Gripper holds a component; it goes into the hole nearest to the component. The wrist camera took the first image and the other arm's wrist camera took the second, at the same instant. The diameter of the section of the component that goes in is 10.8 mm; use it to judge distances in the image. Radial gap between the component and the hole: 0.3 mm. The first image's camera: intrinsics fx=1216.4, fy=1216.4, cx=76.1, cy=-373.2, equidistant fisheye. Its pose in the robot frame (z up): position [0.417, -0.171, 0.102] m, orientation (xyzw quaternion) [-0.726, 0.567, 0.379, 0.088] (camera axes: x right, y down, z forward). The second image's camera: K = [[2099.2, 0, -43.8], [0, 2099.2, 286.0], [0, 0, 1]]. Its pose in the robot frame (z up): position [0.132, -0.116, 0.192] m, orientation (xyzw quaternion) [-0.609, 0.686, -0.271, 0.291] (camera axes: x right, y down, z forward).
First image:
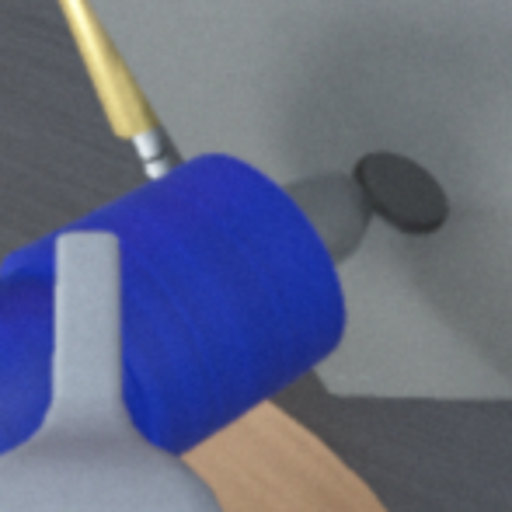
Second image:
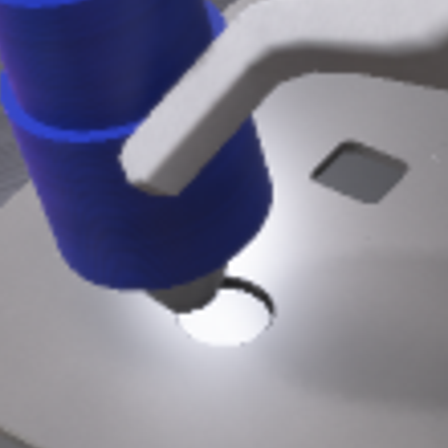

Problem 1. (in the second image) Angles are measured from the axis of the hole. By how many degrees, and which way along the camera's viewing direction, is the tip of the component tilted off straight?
2.0° away from the camera
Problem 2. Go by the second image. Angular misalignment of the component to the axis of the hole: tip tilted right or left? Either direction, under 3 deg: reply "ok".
Right
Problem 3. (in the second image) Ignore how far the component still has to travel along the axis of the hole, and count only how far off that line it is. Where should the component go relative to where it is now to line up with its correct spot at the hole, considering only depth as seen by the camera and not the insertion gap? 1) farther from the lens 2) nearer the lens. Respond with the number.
1
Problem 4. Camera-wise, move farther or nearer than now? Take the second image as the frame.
Farther
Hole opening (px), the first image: x=399, y=194
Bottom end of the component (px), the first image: x=348, y=199
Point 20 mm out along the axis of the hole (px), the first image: x=300, y=315
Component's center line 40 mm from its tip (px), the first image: x=39, y=387
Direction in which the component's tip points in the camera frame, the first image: [0.81, -0.20, 0.55]
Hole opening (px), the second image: x=224, y=309
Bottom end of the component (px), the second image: x=190, y=291
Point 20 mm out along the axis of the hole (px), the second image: x=227, y=182
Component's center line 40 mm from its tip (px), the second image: x=103, y=32
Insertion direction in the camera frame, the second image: [0.07, 0.73, 0.68]
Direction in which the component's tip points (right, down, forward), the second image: [0.30, 0.69, 0.66]
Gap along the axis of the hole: 4 mm
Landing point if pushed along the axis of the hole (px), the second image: x=189, y=315
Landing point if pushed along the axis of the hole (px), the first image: x=366, y=177
